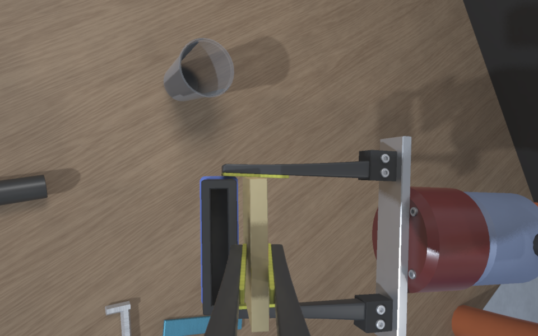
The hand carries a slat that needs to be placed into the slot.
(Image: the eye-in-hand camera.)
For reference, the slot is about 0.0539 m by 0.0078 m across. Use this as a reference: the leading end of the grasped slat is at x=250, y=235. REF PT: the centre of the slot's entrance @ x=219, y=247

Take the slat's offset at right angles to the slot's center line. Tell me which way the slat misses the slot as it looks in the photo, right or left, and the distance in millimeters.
Right, 13.4 millimeters

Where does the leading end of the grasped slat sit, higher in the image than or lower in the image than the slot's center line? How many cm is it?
higher, 0.66 cm

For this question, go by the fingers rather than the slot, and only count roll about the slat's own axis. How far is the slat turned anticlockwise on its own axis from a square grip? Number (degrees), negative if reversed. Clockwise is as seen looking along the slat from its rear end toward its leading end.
+1

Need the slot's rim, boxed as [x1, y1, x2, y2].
[210, 188, 229, 305]

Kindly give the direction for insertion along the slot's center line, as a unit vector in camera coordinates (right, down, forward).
[-0.11, 0.02, 0.99]

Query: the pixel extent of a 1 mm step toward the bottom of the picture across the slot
2.2

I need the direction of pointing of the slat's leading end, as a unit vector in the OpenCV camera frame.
[-0.11, 0.02, 0.99]

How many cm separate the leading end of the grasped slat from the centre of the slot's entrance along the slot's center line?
Can't tell exactly from nearly end-on: about 0.00 to 1.90 cm. A side view would settle it.

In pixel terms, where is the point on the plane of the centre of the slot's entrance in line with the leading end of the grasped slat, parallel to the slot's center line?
x=248, y=232
